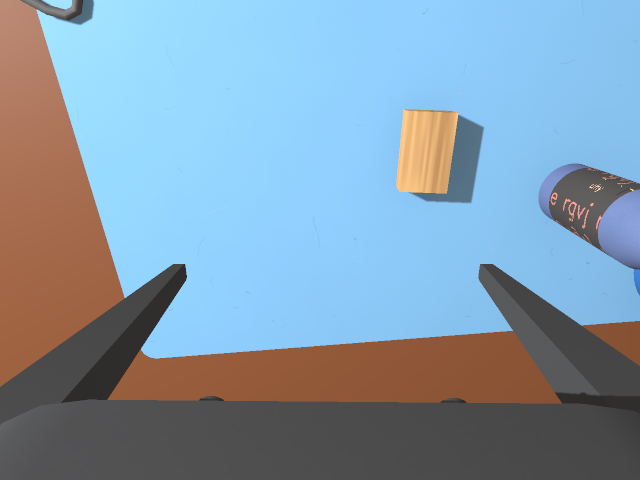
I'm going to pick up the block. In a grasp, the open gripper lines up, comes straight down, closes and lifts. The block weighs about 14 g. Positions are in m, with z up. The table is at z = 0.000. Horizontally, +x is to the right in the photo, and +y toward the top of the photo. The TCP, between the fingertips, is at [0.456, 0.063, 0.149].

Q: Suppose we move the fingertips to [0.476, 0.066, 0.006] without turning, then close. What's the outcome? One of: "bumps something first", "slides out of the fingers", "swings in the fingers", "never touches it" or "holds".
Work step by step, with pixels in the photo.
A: Open fingertips: [286, 174] and [438, 173]
Their height above the table: 0.006 m
Way in: a finger hits the block at [442, 172].
Answer: bumps something first

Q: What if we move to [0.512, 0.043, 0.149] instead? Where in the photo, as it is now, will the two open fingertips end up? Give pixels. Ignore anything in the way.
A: [350, 323] and [634, 324]

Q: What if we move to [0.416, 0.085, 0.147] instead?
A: [62, 205] and [363, 203]
